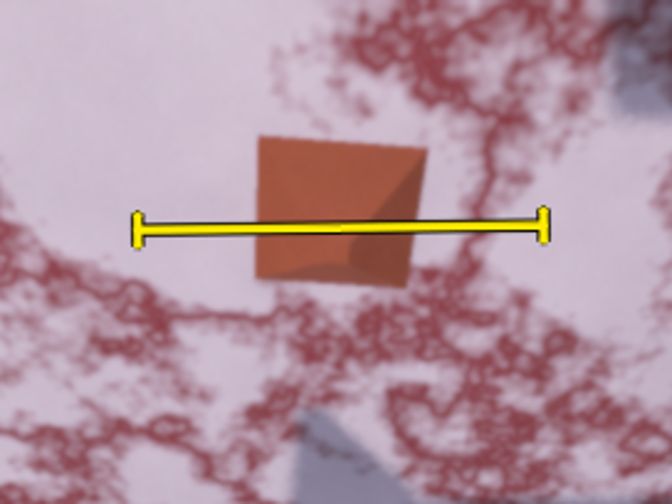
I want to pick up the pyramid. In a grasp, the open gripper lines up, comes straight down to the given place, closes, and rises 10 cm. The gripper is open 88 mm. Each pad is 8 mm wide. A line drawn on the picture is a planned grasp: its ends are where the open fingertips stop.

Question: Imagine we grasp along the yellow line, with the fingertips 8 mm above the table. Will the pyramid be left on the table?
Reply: Yes.
